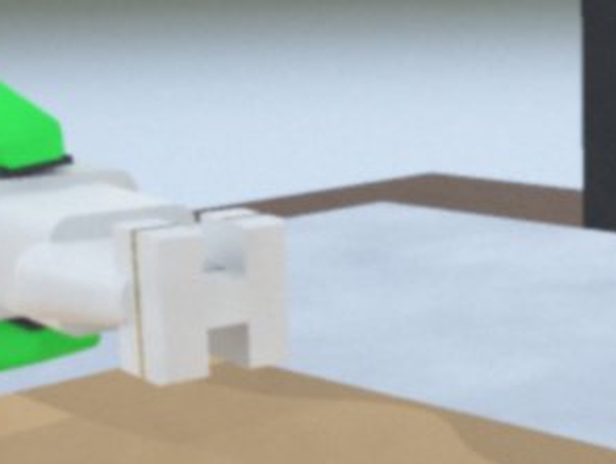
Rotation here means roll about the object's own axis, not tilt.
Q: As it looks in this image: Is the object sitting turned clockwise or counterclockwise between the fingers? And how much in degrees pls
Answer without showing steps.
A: 7 degrees clockwise
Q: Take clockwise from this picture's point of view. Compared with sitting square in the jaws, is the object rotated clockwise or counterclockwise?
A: Clockwise
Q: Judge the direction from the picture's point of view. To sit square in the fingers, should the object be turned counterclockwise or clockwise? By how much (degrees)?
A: 7 degrees counterclockwise
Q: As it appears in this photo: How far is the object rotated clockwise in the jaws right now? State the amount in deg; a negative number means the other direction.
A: 7
